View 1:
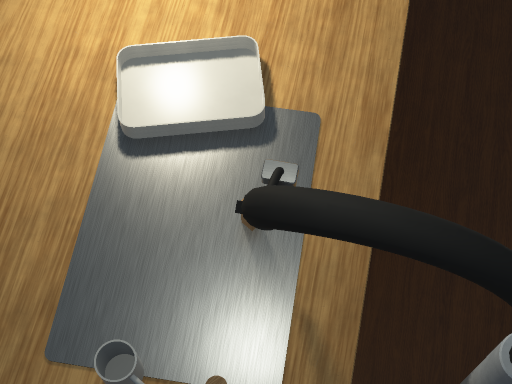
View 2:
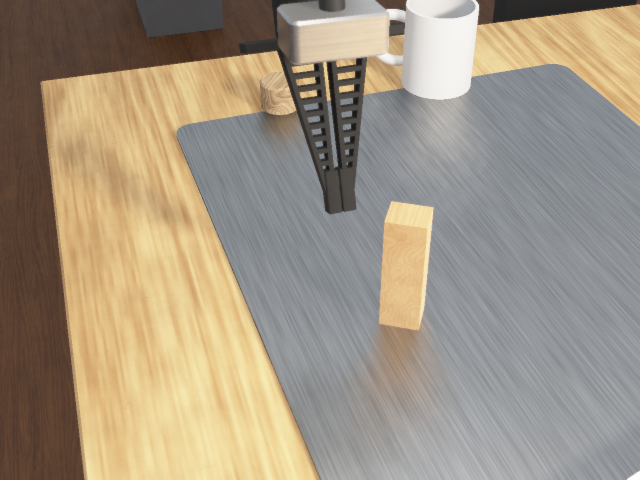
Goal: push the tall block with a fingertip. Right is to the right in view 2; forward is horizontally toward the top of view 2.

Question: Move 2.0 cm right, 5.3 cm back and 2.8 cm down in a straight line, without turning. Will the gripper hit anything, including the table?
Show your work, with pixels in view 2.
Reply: Path of the gripper's tip: (340, 210) to (374, 300)
Height above the table: 8.4 cm to 5.6 cm
Nothing is in the way.
Answer: No
